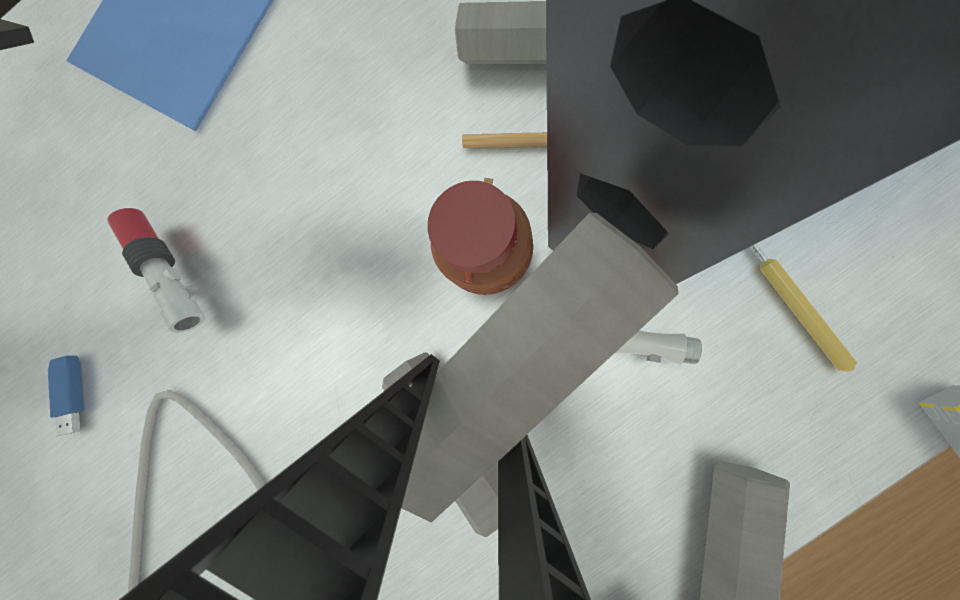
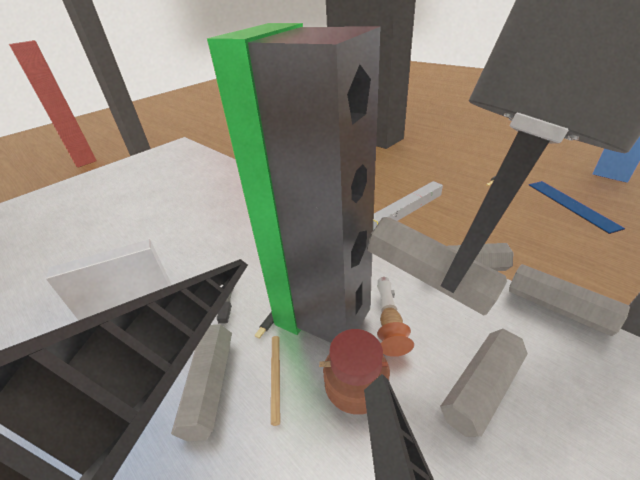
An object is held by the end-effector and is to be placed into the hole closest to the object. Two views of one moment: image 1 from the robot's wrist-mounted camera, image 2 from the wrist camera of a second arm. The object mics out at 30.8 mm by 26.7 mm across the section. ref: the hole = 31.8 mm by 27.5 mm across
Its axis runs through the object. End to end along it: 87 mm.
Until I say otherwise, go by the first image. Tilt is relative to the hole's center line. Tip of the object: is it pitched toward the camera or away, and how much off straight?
Toward, 11°

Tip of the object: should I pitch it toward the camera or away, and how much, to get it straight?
Away, 11°

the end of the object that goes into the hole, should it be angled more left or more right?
left

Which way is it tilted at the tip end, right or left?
right

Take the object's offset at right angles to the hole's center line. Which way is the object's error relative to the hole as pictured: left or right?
Right

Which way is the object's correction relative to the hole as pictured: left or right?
Left

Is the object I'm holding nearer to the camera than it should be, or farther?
It's nearer than it should be.

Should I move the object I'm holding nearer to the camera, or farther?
I should move it farther.
